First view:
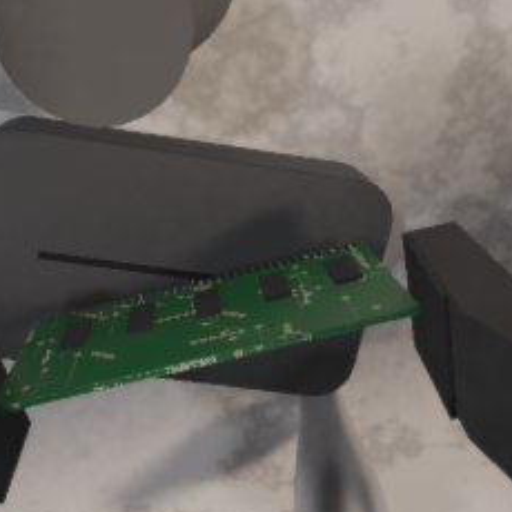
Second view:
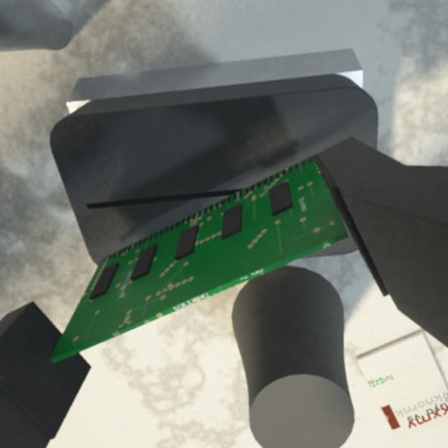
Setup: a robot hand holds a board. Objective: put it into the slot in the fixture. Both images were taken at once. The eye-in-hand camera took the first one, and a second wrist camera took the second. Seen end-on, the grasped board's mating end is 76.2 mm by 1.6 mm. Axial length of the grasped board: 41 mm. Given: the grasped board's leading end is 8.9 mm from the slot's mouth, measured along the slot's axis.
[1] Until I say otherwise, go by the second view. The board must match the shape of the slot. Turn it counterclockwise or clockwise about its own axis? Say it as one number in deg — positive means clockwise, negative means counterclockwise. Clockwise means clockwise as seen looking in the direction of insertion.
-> 22.5
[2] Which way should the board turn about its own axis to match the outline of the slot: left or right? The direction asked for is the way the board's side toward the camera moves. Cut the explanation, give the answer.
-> right
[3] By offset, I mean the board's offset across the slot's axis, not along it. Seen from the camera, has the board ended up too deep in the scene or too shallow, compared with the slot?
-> Too deep
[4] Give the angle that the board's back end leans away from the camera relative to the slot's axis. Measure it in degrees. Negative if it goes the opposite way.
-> 1.9
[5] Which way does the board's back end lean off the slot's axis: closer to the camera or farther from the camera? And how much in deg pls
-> farther, 1.9°
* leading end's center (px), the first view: [196, 284]
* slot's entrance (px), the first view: [197, 276]
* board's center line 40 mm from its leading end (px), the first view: [202, 359]
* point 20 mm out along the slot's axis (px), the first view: [199, 308]
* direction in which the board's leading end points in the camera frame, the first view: [-0.03, -0.36, 0.93]
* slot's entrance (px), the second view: [202, 195]
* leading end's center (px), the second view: [202, 211]
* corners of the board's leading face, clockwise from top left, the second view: [106, 256], [310, 155], [313, 160], [109, 259]
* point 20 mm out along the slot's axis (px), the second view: [195, 226]
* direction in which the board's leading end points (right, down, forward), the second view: [-0.01, -0.53, 0.85]
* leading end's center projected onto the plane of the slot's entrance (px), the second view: [205, 198]
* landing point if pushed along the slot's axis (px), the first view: [196, 270]
